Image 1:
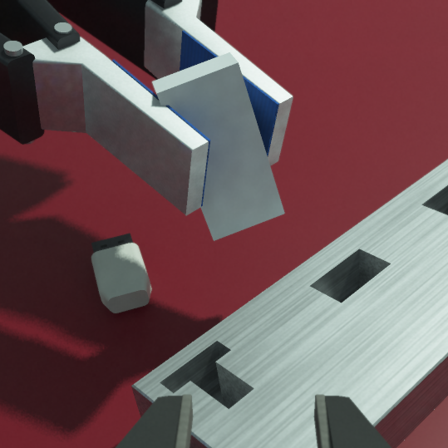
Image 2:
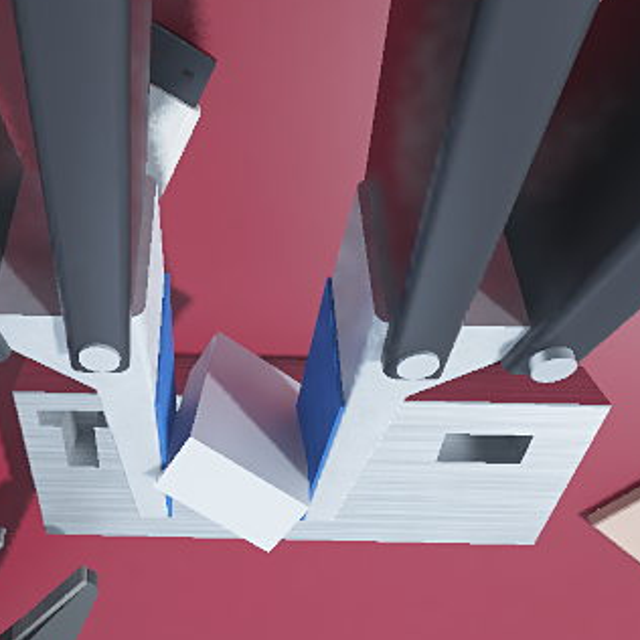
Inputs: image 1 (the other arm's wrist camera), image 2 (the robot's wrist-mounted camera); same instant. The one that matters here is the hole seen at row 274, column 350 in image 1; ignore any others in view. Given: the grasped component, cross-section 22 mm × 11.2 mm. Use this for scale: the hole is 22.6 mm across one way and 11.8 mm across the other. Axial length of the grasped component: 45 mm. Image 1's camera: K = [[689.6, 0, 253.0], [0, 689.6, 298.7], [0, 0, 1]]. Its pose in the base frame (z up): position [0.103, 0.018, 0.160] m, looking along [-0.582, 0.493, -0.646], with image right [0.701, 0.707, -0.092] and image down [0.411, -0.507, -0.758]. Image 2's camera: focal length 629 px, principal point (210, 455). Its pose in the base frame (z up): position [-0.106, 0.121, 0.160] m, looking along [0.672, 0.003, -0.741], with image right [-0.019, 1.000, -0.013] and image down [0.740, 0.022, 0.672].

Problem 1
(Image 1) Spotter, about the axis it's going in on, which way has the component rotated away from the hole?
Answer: Clockwise
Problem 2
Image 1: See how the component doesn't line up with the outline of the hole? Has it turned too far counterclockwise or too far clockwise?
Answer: clockwise
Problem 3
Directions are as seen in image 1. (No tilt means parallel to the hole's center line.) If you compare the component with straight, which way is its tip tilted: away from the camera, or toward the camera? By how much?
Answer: Toward the camera, 3.7 degrees
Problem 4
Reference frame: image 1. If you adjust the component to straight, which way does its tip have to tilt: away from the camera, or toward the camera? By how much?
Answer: Away from the camera, 3.7 degrees
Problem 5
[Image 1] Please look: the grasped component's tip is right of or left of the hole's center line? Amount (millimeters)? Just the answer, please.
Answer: Left, 29.7 mm
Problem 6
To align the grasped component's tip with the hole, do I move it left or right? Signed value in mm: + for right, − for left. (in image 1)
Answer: 29.7
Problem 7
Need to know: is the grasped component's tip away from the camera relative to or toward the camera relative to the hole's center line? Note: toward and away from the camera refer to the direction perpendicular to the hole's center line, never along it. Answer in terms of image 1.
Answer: Away
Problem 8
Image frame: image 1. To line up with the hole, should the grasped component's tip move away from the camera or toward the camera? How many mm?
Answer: Toward, 13.1 mm
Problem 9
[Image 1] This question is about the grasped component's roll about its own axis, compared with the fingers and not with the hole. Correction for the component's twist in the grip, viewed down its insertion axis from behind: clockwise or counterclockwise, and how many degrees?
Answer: Counterclockwise 31.1°
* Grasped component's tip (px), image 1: (245, 218)
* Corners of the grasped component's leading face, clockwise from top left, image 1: (207, 224), (275, 197), (284, 213), (213, 241)
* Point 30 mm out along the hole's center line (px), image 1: (350, 185)
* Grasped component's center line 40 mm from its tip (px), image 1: (200, 90)
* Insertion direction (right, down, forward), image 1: [0.09, 0.76, 0.65]
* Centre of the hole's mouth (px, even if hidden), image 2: (282, 444)
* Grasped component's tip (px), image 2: (246, 378)
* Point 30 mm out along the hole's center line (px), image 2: (291, 530)
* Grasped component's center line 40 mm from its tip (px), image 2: (233, 479)
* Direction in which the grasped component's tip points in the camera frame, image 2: [0.10, -0.52, 0.85]
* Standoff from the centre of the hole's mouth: 13.1 mm
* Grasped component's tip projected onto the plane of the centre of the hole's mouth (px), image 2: (244, 345)
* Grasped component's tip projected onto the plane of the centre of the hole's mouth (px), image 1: (249, 254)
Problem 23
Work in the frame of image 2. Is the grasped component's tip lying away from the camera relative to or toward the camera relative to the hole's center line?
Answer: Toward
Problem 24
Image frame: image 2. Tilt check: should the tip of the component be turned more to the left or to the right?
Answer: left
